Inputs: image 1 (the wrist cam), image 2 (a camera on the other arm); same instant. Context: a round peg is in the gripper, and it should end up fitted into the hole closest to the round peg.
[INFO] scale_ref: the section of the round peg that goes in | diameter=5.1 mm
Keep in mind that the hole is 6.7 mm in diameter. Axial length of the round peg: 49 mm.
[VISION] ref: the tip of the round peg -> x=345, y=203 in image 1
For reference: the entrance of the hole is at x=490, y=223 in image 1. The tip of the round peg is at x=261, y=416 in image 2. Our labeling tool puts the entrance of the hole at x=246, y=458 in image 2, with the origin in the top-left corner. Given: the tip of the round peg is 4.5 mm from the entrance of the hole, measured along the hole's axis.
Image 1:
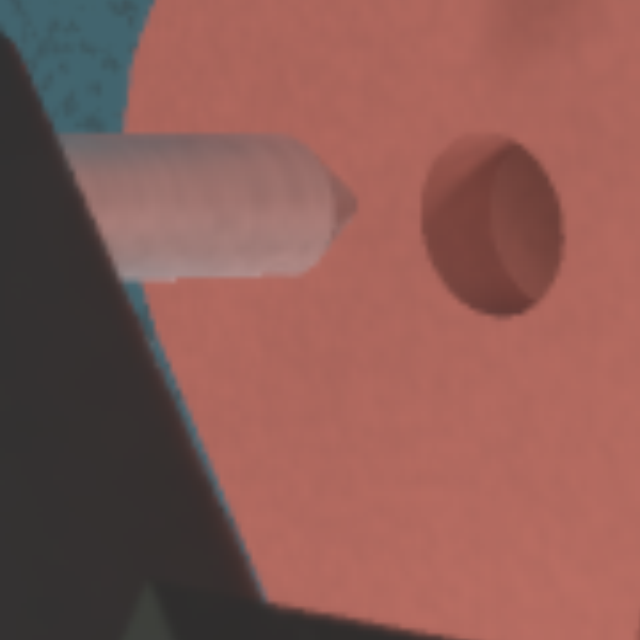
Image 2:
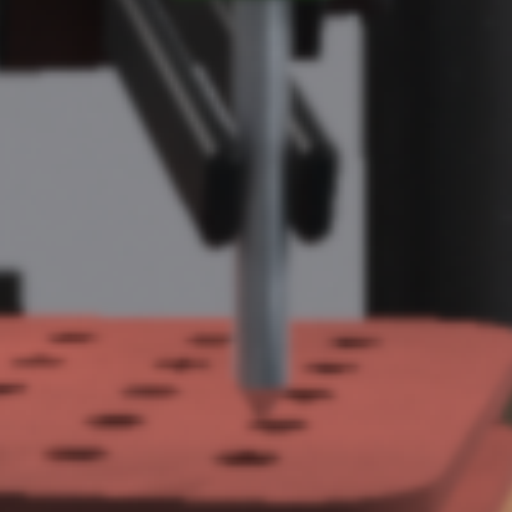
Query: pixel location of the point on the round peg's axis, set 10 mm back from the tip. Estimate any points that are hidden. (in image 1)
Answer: x=133, y=206

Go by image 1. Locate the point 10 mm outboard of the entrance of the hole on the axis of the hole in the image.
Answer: x=283, y=228

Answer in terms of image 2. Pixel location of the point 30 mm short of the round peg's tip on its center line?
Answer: x=261, y=92

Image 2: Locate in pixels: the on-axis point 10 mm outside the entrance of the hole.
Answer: x=245, y=354

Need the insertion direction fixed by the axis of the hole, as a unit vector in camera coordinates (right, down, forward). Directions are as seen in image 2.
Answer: [0.03, 0.97, 0.23]

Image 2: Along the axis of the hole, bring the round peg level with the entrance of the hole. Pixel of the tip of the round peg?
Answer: x=262, y=463

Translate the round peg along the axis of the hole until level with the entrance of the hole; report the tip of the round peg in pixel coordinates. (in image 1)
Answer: x=435, y=201

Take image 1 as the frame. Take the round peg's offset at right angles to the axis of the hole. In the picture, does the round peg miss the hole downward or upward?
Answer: It misses upward in the picture.

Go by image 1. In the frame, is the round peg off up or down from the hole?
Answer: up

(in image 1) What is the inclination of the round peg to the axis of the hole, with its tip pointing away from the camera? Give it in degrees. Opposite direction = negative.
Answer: 0

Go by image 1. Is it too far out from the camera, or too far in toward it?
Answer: Too far out from the camera, 3 mm.

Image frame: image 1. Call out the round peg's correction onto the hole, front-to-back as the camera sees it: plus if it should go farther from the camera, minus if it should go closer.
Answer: -3 mm
